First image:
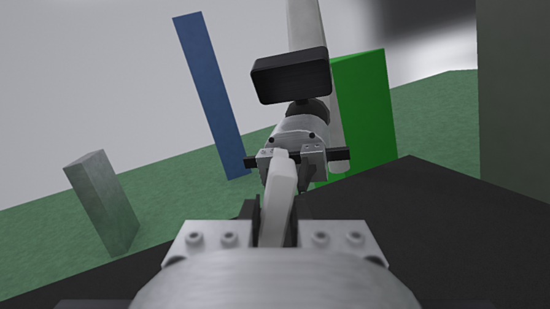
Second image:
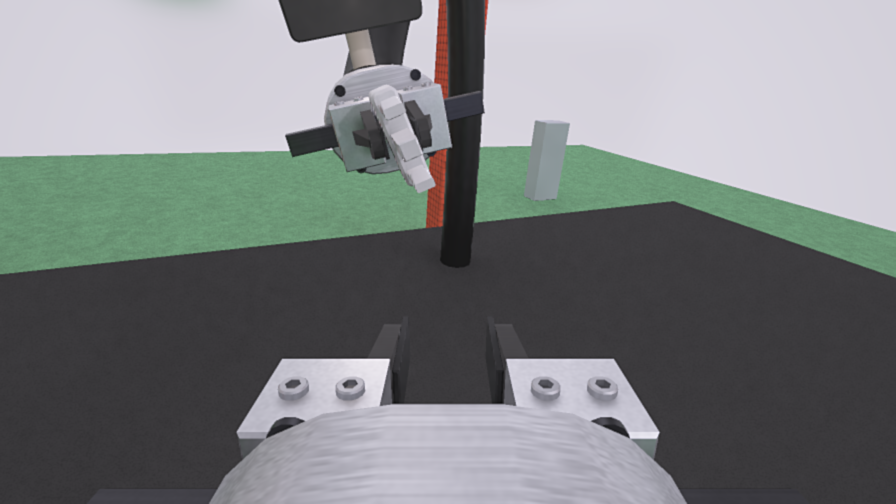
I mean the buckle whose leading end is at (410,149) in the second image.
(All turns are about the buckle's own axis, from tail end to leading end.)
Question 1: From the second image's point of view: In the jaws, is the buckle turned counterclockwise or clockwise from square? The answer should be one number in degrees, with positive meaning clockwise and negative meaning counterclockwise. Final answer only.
-10
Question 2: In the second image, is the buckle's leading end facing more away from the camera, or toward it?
toward
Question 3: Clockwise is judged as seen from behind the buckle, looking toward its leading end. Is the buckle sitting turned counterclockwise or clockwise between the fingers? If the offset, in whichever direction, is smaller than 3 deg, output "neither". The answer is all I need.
clockwise
